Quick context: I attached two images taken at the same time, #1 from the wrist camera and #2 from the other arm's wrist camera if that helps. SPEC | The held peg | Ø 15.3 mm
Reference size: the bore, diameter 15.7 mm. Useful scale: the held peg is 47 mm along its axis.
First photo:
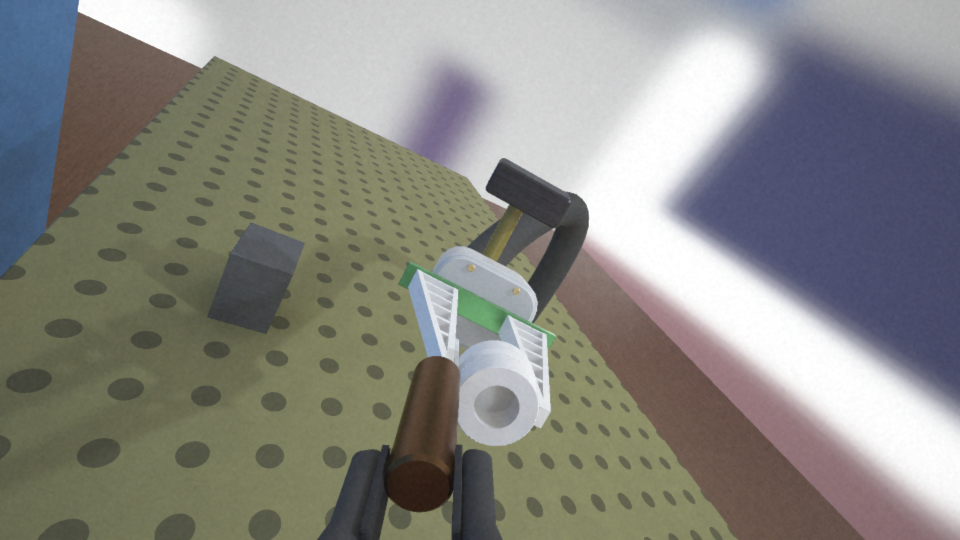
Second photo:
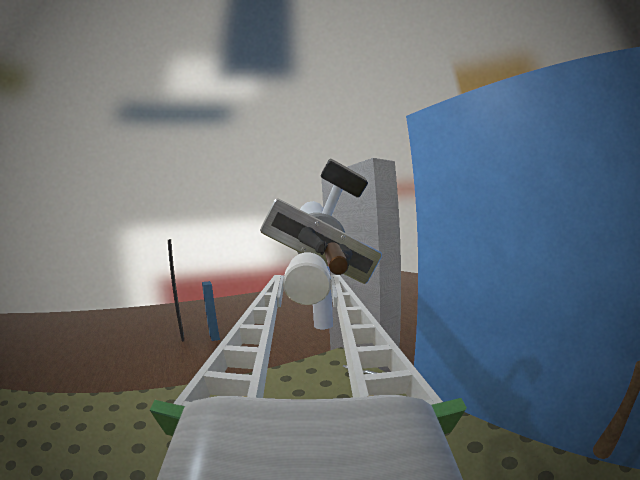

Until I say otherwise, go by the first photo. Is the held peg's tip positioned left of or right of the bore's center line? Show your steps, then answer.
Leading end at [437, 375], bore at [496, 407]
Gap along the axis ≈ 3.6 mm
Pushed straight in, it lands at [438, 371]
Its miss has a component of 59.0 px left
Scale that way ≈ 2.96 px/mm
Offset = 59.0 / 2.96 = 19.9 mm
So: left

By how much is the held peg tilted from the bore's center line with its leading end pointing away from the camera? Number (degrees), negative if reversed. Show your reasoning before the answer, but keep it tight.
If it were straight, the held peg would be seen about 24° from end-on
It's seen about 30° from end-on
Its tail end leans 30 - 24 = 6° away from the camera, so its leading end points toward the camera
So: -6

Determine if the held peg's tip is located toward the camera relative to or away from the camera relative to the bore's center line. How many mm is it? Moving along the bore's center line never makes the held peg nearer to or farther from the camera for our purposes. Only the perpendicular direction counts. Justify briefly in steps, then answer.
The first photo: leading end at [437, 375], bore at [496, 407]
The second photo: leading end at [339, 266], bore at [307, 270]
Let g be the gap along the axis, d the offset away from the first photo's camera, and s the offset to the right in the first photo
s ≈ -19.9 mm
In the first photo it looks -12.0 mm out along the axis: 0.47 g + 0.88 d + 0.13 s = -12.0
In the second photo it looks 4.8 mm out along the axis: 0.42 g - 0.83 d + 0.36 s = 4.8
Solving: g = 3.6 mm, d = -12.6 mm
So: toward, 12.6 mm
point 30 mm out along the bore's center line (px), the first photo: [503, 462]
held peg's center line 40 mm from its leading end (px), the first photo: [422, 464]
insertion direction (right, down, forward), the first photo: [-0.01, -0.15, 0.99]
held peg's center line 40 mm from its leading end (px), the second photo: [333, 252]
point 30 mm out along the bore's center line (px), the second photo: [308, 255]
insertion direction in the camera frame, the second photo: [0.00, 0.30, -0.95]
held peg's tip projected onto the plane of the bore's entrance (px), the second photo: [339, 268]

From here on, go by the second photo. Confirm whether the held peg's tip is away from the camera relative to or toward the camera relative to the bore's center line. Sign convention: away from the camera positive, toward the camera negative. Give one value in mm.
-0.2

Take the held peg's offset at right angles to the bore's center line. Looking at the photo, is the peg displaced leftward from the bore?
No

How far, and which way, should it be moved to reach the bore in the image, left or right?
23.6 mm left
